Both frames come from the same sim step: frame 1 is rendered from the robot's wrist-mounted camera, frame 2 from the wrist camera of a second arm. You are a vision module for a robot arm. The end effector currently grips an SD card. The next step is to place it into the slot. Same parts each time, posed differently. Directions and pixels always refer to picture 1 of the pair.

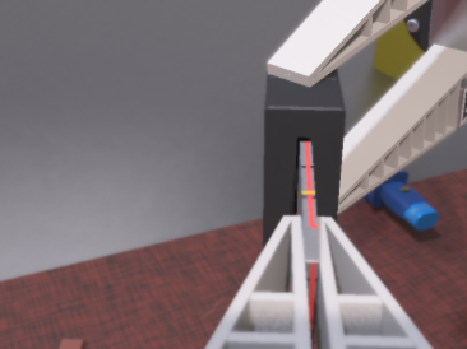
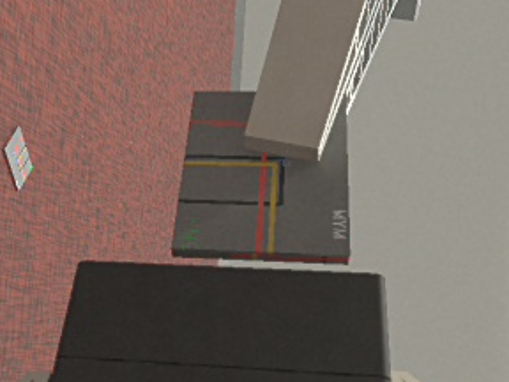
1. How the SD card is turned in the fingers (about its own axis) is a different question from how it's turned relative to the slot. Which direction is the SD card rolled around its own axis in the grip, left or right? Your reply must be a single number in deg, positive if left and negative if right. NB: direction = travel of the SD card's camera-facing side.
0.0
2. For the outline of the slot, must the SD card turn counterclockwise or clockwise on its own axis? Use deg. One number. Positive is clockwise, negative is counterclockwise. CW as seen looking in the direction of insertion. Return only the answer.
0.0
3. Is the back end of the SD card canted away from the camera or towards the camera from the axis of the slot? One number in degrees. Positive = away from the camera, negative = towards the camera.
0.0
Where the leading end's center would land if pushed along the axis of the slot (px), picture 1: (302, 173)

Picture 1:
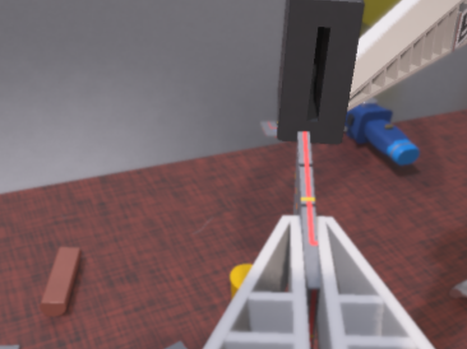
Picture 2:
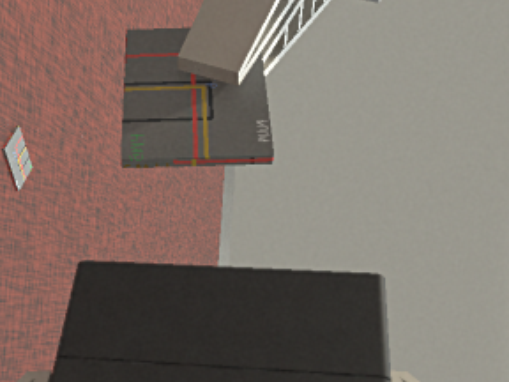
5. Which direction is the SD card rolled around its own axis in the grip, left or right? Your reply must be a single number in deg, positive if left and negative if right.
-0.2
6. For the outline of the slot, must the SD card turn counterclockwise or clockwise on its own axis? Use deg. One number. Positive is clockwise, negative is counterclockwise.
3.3
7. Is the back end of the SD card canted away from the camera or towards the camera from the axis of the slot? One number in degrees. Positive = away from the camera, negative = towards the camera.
7.3
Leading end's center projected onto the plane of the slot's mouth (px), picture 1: (297, 102)

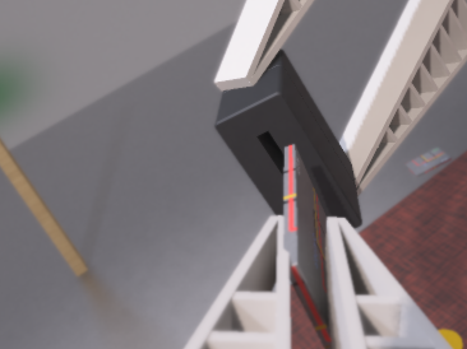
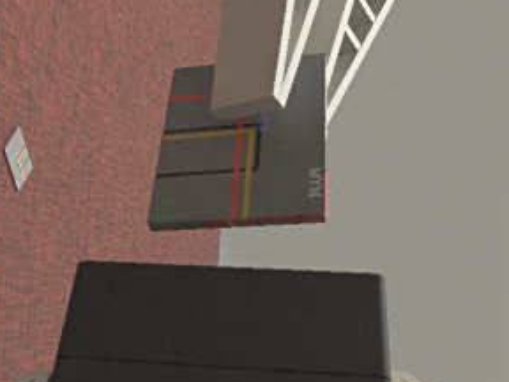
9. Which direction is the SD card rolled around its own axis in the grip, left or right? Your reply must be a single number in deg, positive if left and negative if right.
22.3
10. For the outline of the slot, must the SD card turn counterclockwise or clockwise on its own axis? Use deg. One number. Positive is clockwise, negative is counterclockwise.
-8.3
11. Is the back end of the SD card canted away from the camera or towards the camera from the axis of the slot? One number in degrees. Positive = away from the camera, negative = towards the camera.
0.0
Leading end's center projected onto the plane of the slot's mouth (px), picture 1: (309, 168)
